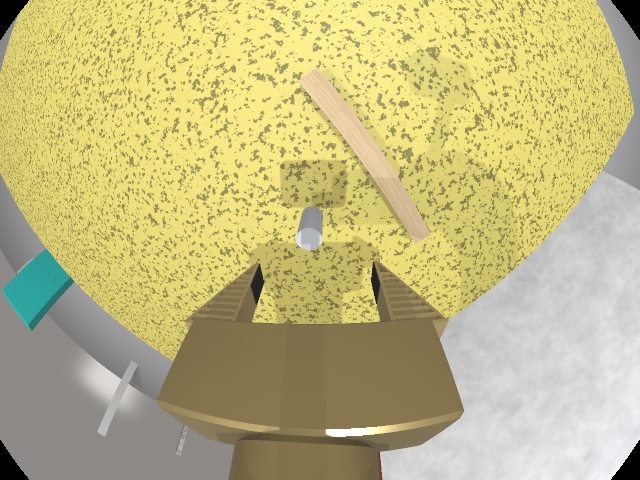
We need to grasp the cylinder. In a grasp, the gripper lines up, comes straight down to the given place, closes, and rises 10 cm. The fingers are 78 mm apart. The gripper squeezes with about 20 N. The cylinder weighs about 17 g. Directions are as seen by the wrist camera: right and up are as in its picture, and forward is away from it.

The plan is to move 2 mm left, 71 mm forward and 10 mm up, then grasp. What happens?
The fingers miss it, and close on air.

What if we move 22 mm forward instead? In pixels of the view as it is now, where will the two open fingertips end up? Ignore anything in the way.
(268, 269) and (365, 267)

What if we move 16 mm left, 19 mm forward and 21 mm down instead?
(249, 294) and (345, 294)

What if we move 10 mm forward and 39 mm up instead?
(265, 220) and (368, 217)

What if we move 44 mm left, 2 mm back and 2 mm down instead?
(207, 274) and (308, 275)

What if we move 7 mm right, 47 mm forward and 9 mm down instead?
(281, 275) and (367, 274)

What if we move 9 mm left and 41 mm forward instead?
(263, 266) and (351, 265)

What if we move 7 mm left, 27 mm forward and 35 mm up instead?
(262, 227) and (356, 224)

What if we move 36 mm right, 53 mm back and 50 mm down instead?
(309, 377) and (446, 365)
